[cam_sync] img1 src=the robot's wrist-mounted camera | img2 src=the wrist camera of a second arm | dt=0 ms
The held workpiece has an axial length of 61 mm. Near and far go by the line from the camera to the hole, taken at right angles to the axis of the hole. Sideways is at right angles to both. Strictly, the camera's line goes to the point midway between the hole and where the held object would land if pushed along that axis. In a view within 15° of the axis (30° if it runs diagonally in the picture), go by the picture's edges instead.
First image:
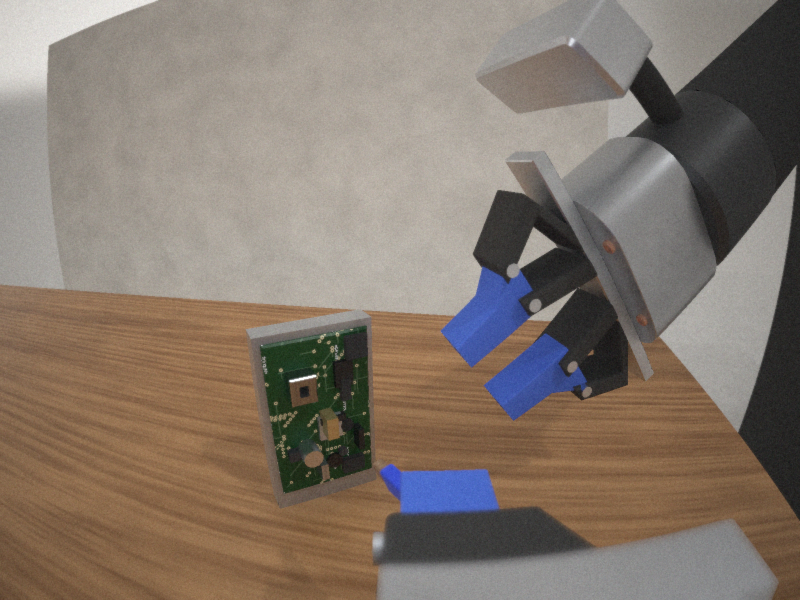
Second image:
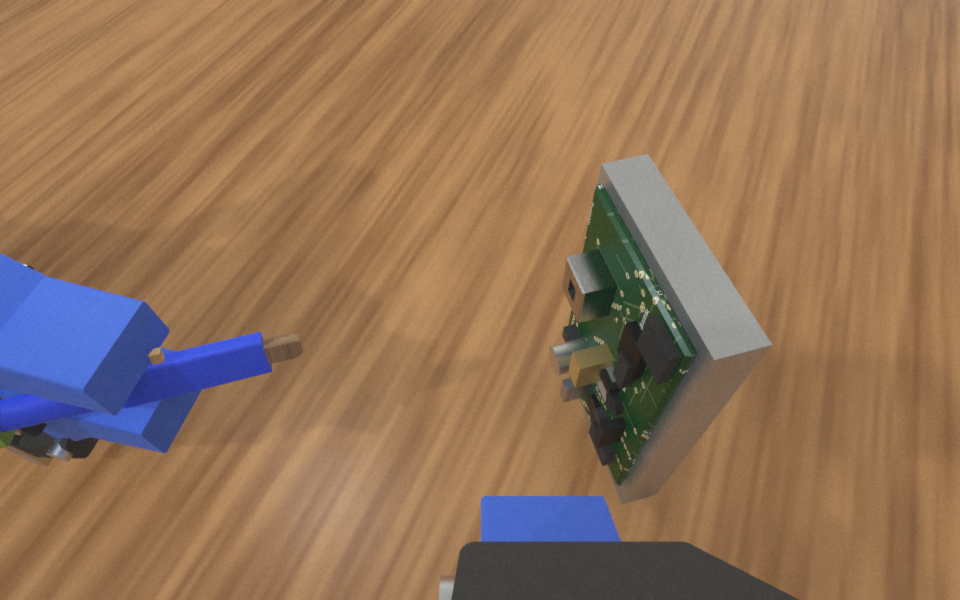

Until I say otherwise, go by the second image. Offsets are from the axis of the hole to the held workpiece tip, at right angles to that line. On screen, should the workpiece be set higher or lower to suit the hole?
lower
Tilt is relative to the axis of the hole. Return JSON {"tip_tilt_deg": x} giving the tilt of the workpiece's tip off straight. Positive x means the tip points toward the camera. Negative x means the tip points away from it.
{"tip_tilt_deg": -5.3}
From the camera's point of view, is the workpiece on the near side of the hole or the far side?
The near side.
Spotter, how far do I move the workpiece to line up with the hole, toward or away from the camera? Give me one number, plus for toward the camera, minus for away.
-7 mm
